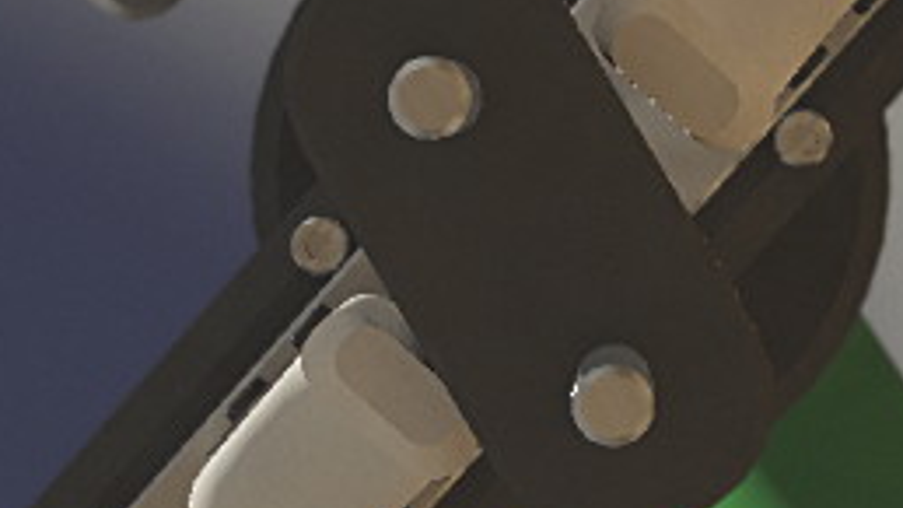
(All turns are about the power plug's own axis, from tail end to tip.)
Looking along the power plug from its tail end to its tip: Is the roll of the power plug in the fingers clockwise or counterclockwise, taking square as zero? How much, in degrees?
17° counterclockwise

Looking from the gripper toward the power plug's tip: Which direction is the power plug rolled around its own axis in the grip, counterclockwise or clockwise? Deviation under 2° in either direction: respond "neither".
Counterclockwise

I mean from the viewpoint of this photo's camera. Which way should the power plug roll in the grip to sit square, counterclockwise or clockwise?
Counterclockwise

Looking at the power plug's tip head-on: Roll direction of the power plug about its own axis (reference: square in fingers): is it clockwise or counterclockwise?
Clockwise
